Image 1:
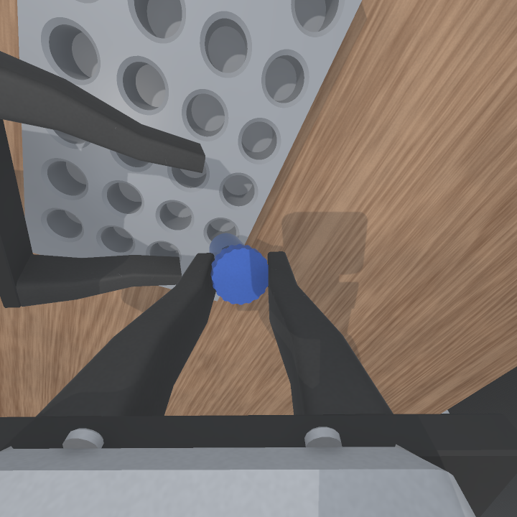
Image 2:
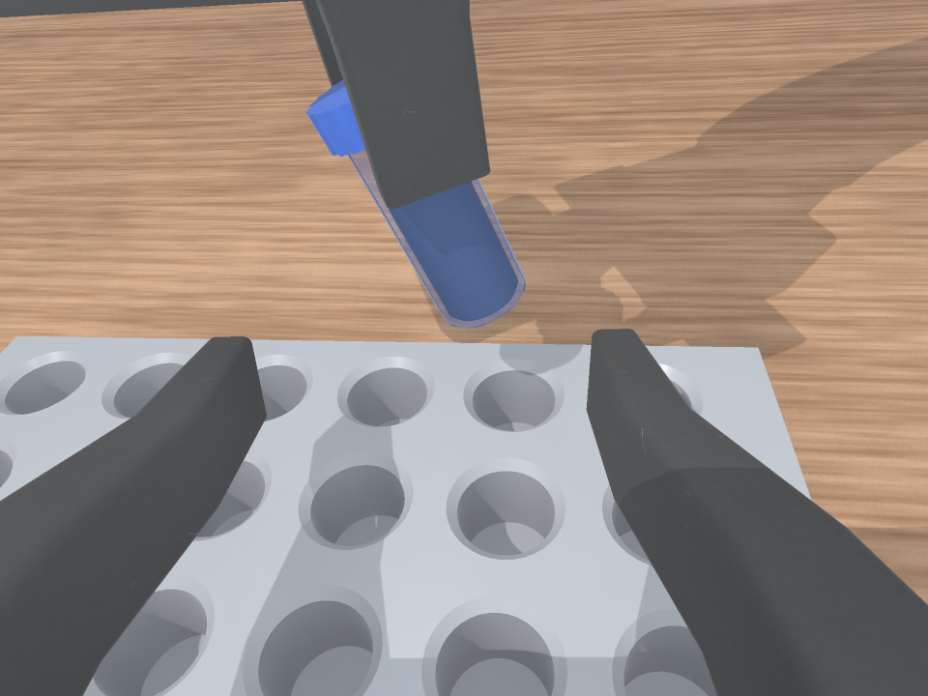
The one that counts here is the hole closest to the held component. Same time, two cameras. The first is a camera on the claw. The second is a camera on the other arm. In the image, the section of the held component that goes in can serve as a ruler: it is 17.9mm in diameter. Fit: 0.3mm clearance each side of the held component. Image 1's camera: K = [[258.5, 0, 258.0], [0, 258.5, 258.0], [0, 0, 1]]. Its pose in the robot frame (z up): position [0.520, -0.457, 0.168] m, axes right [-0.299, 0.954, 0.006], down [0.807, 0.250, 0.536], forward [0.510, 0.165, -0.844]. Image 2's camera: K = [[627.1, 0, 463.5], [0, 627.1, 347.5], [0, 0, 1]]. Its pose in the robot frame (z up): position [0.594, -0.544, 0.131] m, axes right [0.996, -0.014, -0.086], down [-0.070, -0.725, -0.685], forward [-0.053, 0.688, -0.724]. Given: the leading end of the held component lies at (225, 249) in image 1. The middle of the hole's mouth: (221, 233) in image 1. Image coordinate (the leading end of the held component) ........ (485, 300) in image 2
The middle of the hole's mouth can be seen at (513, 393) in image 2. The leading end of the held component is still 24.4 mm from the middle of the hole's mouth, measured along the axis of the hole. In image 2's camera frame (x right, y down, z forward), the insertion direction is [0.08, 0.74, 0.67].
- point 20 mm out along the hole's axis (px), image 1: (220, 251)
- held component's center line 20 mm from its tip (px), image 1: (231, 258)
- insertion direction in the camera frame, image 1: [-0.08, -0.56, 0.82]
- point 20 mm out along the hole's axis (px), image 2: (510, 323)
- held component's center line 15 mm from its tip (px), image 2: (452, 238)
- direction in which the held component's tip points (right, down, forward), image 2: [0.42, 0.72, 0.55]
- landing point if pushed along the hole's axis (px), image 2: (491, 387)
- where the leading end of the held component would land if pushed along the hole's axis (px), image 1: (226, 228)
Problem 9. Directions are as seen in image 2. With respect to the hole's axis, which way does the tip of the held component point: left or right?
right
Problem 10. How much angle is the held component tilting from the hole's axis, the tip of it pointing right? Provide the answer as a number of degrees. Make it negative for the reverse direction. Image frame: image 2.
21
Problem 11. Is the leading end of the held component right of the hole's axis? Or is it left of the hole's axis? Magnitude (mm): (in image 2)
4.8 mm left
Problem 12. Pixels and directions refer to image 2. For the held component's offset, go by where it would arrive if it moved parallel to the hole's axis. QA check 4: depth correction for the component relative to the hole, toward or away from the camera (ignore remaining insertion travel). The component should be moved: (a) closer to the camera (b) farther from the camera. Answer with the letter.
a
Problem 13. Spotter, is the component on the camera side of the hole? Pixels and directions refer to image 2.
No
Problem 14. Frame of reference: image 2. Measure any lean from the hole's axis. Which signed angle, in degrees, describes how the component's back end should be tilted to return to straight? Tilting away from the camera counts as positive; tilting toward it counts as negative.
-4°
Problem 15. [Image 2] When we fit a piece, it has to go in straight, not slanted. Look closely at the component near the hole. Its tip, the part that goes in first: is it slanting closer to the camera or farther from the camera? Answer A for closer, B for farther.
A
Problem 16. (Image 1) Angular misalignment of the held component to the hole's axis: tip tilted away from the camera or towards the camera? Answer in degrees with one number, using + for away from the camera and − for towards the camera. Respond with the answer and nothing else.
20
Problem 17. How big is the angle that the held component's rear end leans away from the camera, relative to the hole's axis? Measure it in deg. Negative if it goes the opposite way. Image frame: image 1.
-20
